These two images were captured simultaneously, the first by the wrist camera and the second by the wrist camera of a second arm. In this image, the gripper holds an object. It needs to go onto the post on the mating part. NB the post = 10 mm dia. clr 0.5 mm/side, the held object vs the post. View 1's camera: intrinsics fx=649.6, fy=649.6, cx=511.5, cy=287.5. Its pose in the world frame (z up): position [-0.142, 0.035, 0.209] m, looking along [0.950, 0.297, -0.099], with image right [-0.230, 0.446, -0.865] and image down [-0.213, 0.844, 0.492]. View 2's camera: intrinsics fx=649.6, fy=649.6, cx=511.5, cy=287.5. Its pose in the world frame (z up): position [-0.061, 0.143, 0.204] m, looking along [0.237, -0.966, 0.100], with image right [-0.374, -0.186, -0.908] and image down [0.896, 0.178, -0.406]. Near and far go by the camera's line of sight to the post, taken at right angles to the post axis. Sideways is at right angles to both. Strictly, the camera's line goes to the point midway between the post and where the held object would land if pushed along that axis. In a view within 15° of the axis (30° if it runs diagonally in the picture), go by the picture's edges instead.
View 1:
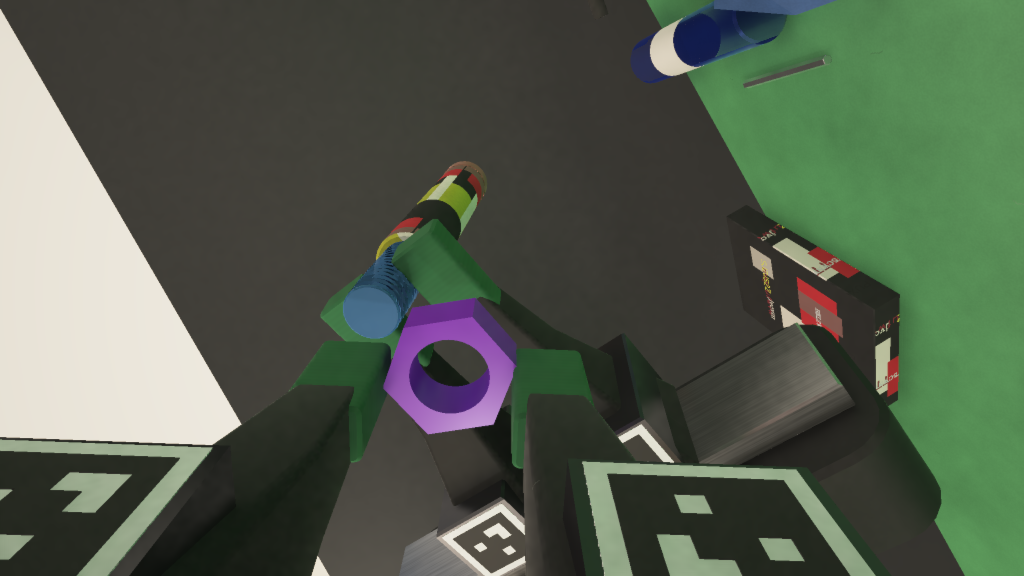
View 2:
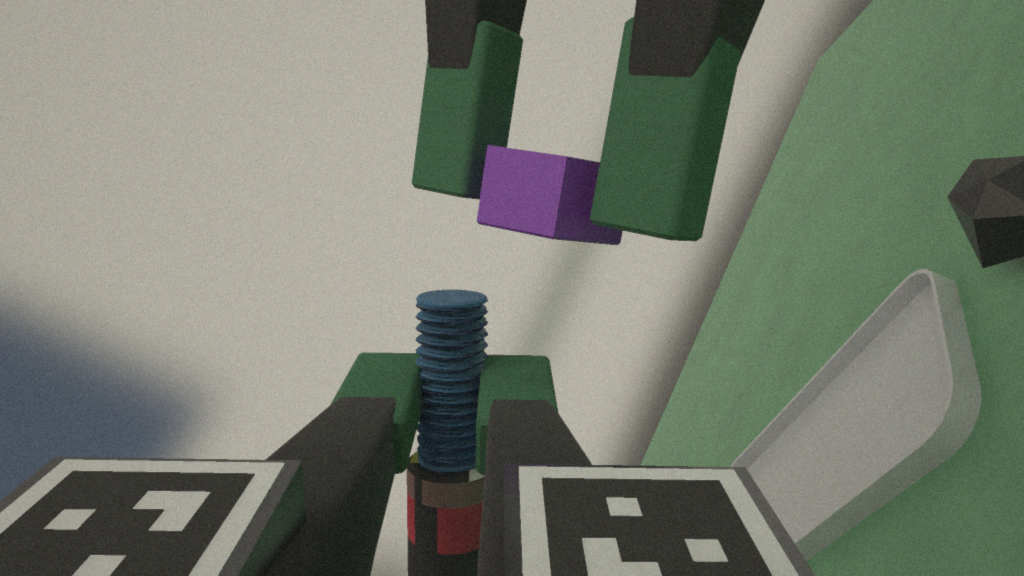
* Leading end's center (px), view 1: (454, 352)
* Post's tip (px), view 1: (370, 313)
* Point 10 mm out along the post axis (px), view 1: (350, 340)
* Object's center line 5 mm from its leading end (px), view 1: (451, 366)
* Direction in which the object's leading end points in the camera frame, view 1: [0.00, -0.30, 0.96]
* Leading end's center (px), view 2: (544, 230)
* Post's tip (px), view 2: (452, 295)
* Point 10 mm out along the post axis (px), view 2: (452, 221)
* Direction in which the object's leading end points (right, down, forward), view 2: [-0.15, 0.97, 0.18]
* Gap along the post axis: 10.0 mm
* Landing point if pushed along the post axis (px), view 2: (542, 314)
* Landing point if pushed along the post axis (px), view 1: (465, 323)
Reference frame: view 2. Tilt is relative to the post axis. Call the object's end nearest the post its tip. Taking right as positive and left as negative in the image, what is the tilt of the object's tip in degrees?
-8°
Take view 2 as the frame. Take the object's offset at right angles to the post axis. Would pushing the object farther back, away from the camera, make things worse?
No
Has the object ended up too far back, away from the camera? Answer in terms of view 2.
No
